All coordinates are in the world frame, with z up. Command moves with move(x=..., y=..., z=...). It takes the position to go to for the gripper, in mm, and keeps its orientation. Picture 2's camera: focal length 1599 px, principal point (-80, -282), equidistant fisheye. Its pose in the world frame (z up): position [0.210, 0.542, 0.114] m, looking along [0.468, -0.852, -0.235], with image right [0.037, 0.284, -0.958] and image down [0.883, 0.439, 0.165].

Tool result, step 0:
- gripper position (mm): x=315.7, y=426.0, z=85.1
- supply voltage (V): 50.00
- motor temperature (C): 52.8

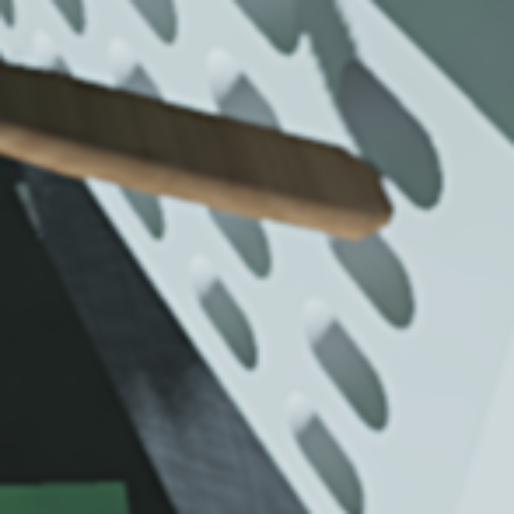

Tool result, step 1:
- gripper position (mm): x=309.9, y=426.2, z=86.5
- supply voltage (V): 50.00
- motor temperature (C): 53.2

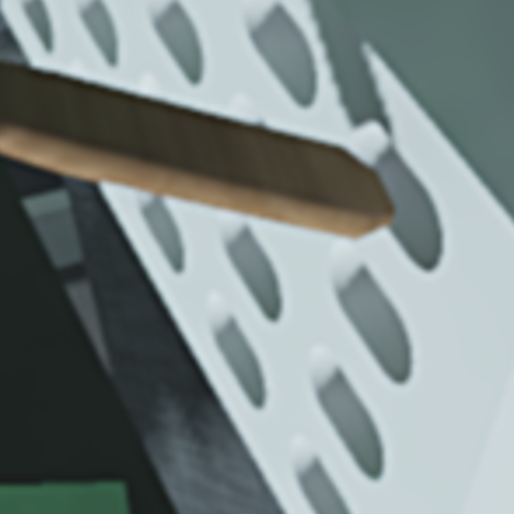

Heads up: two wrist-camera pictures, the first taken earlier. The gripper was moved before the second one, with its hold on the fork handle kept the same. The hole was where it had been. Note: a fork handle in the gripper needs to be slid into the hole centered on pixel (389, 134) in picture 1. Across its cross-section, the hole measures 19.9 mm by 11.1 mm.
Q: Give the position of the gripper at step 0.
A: x=315.7, y=426.0, z=85.1

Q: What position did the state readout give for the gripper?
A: x=309.9, y=426.2, z=86.5
